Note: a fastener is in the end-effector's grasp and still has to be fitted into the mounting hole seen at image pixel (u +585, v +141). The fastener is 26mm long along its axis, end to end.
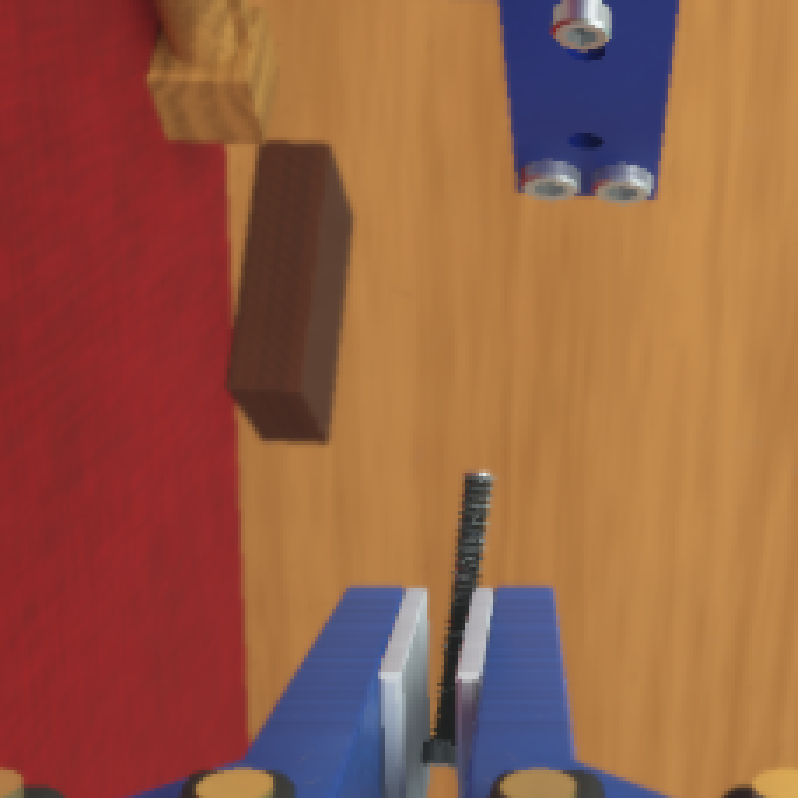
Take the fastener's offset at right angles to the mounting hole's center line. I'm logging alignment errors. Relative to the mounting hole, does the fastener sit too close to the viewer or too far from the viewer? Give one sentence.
It sits too close to the viewer.
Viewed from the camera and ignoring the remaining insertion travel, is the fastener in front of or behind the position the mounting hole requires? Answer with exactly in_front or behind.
in_front
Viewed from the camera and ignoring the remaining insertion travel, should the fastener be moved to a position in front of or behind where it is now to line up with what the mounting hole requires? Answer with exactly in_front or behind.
behind
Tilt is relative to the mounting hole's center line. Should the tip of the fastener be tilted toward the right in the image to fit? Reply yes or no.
no
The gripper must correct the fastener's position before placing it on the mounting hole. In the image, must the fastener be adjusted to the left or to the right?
To the right
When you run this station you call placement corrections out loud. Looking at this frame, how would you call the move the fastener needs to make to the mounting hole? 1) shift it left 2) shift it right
2
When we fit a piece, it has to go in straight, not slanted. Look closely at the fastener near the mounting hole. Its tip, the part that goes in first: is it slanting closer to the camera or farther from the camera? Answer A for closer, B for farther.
A
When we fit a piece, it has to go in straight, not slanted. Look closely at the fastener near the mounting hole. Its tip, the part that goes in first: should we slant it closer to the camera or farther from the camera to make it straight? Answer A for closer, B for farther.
B
